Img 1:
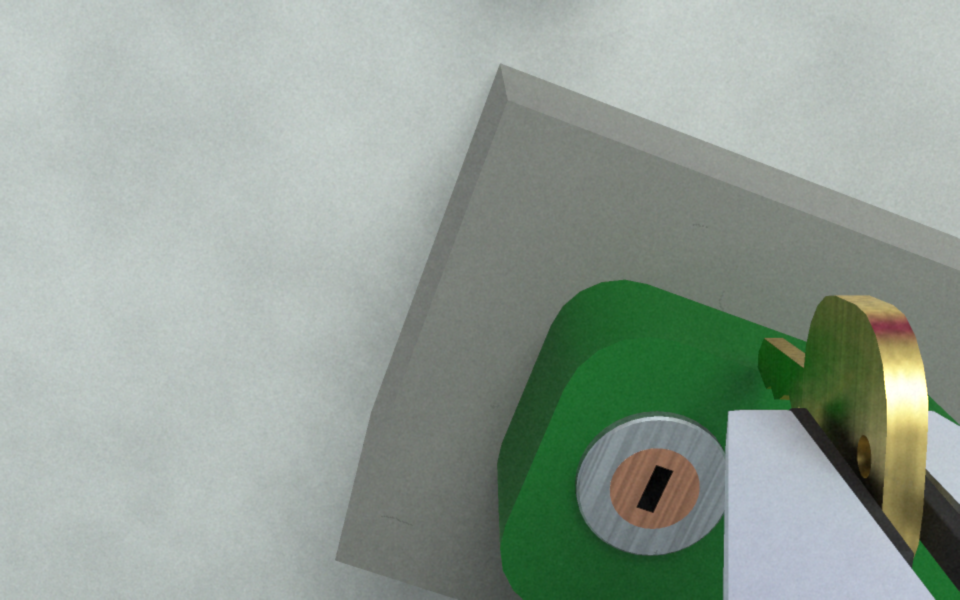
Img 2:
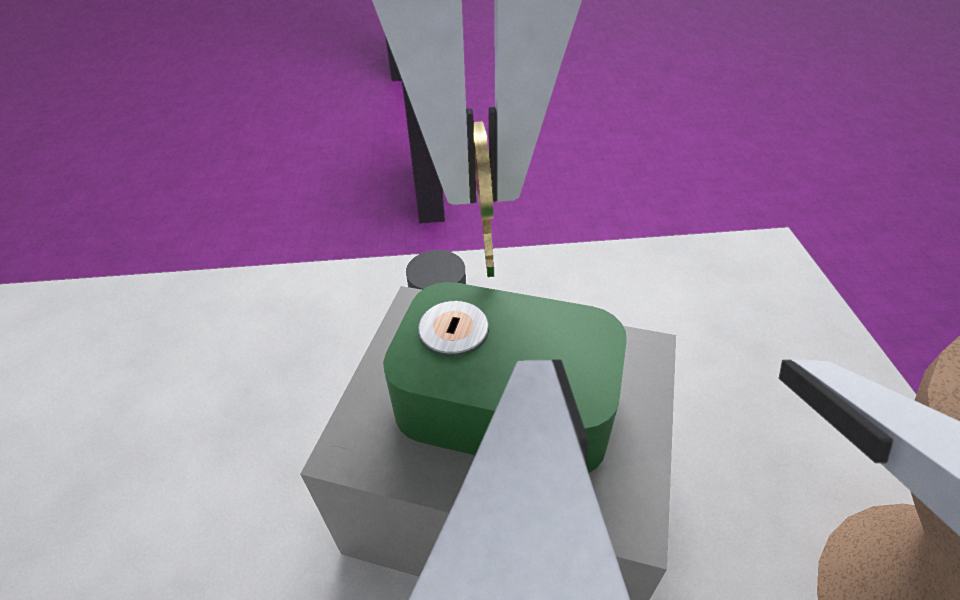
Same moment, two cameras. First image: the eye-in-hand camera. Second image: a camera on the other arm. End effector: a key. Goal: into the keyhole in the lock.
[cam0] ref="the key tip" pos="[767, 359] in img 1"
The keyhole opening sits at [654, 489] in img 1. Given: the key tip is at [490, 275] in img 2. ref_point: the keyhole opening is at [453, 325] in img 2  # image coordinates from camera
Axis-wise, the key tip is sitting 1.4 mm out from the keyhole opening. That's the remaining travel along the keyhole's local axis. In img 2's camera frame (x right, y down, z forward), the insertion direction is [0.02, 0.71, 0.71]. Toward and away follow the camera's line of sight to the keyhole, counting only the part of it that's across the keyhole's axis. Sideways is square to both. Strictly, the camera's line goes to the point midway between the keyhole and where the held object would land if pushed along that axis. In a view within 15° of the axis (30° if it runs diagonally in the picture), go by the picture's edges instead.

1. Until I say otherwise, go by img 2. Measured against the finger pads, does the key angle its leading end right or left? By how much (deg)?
3 deg right
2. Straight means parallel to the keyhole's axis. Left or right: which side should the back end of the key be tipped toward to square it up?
Right
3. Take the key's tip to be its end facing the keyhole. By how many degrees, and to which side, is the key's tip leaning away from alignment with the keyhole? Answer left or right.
3 degrees, right
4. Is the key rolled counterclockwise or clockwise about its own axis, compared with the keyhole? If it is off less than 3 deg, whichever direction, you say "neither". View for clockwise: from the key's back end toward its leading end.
counterclockwise
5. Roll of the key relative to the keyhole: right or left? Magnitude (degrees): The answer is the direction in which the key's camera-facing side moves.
20 deg right
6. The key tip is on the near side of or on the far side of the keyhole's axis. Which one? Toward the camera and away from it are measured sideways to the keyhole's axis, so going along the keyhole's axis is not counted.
far side
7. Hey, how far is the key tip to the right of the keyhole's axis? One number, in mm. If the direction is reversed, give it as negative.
+13.3
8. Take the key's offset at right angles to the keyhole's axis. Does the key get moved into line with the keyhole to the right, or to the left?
left
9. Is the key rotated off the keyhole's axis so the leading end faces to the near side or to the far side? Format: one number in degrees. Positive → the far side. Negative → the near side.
-10
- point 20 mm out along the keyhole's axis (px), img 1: [680, 564]
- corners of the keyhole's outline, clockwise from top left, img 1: [656, 464], [673, 470], [653, 513], [635, 507]
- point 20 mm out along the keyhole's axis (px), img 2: [449, 280]
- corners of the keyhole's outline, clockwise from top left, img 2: [452, 316], [460, 318], [454, 334], [445, 332]
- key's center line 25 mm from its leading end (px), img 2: [485, 210]
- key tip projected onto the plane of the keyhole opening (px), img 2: [490, 278]
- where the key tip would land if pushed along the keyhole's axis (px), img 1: [764, 356]
